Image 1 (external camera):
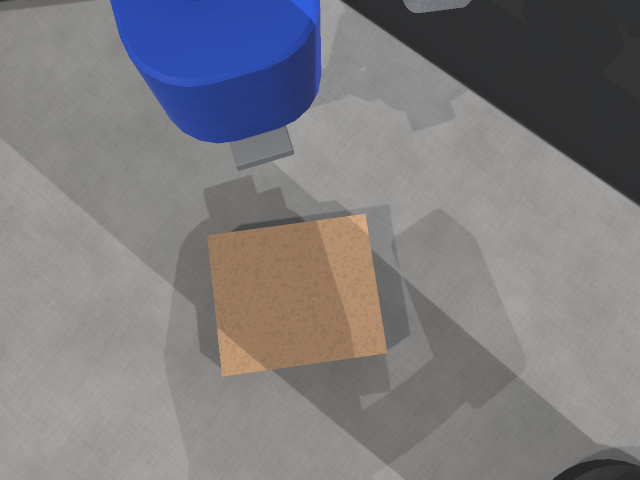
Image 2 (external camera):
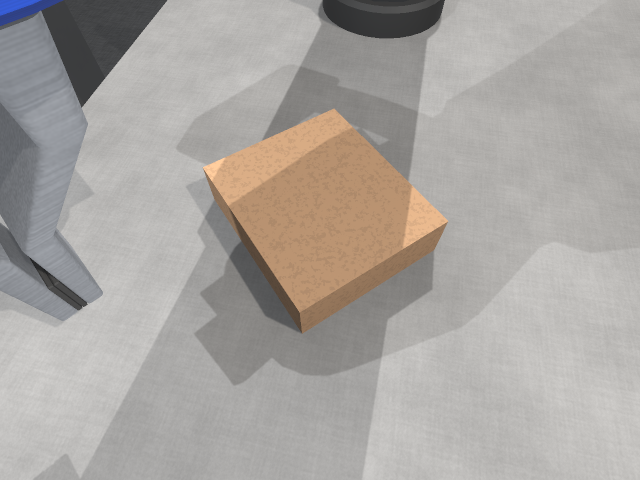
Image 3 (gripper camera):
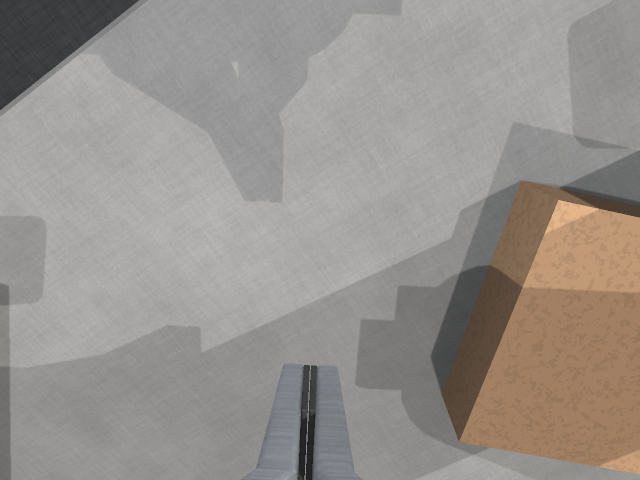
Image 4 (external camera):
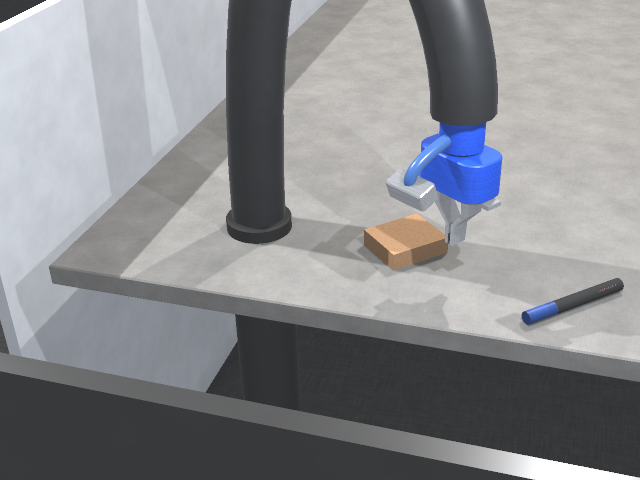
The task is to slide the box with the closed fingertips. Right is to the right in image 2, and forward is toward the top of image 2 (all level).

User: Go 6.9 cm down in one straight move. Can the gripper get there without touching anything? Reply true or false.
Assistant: false
